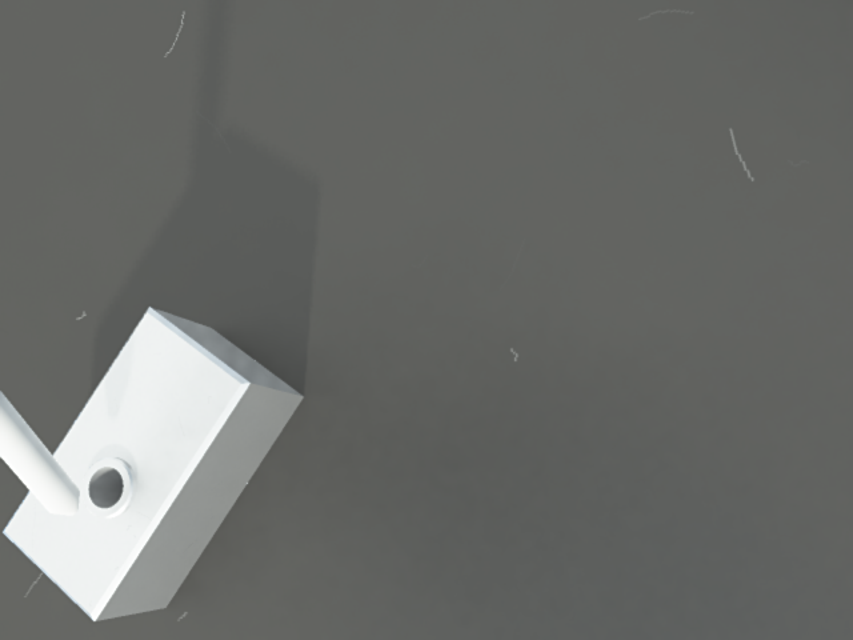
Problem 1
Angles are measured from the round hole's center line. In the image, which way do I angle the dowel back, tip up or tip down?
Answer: Tip up
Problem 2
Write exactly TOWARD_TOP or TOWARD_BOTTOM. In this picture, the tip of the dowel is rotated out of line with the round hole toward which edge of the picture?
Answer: TOWARD_BOTTOM
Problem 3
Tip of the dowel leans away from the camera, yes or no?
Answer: Yes
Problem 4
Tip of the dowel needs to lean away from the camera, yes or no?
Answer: No
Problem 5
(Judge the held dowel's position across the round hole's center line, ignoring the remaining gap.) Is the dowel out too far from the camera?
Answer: Yes
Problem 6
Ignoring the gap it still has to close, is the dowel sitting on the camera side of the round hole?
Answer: No
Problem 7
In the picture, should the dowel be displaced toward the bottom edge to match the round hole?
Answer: No
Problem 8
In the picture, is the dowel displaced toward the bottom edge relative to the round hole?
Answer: Yes
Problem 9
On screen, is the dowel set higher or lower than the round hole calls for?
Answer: lower
